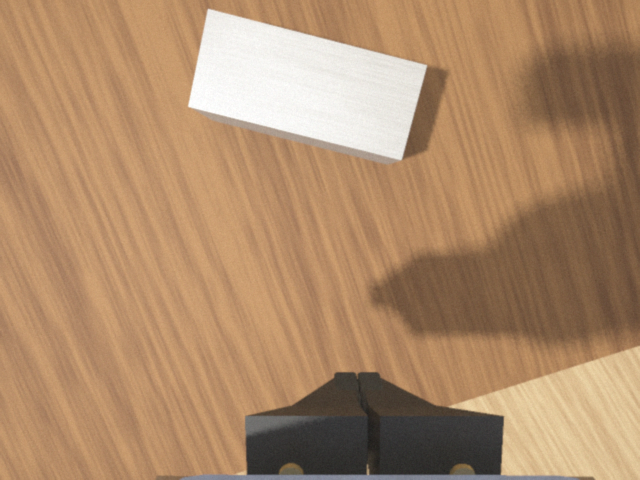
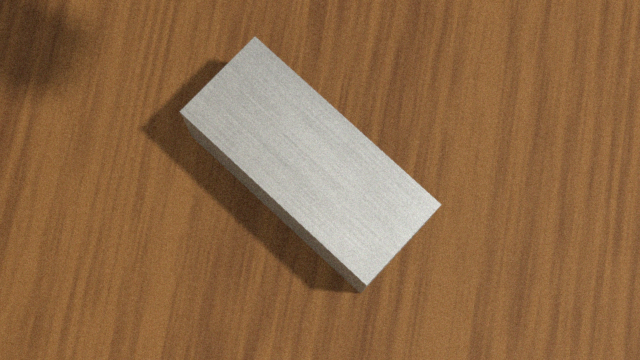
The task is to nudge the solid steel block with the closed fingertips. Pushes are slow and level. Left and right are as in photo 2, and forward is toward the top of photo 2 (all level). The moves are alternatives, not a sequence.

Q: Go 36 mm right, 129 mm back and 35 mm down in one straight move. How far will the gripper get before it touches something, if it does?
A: All the way

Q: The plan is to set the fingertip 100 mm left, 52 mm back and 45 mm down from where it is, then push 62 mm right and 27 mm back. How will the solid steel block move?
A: It slides, and turns clockwise by about 10° (seen from above).

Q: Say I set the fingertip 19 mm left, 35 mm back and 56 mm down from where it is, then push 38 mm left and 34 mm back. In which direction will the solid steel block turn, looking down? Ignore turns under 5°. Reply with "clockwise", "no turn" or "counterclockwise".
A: counterclockwise

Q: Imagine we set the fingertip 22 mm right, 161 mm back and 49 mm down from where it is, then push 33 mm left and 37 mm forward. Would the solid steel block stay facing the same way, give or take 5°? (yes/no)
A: yes

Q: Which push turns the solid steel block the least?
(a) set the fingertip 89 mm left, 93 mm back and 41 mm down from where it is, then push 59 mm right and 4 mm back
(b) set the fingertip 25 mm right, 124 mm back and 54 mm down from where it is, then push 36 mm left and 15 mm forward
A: (b)
